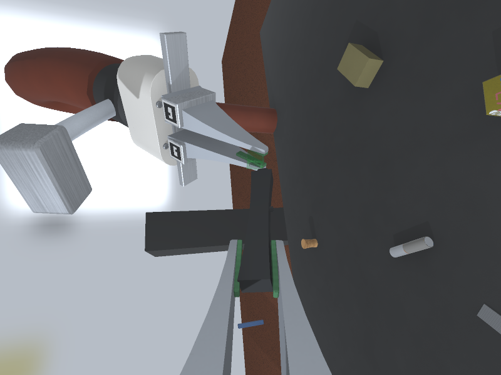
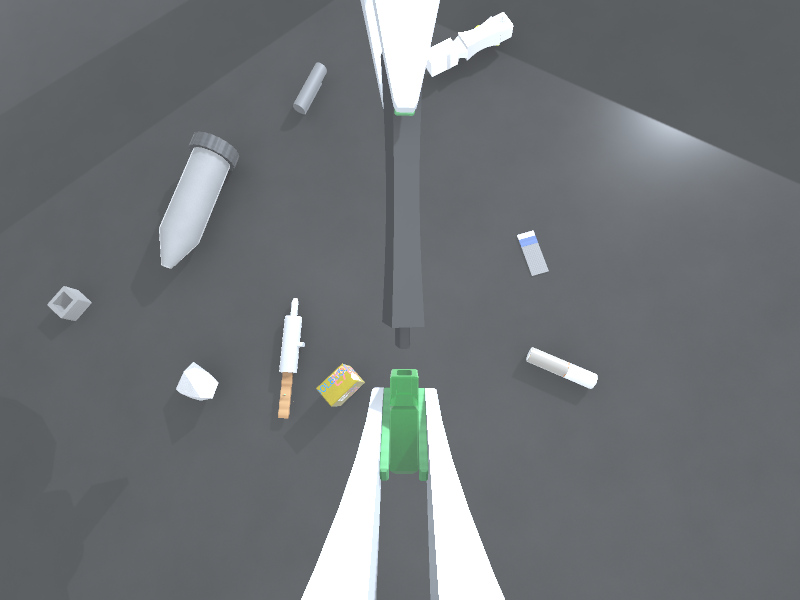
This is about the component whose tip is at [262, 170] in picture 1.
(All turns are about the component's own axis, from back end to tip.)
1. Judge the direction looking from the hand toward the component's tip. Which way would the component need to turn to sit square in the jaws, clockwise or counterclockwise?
Clockwise
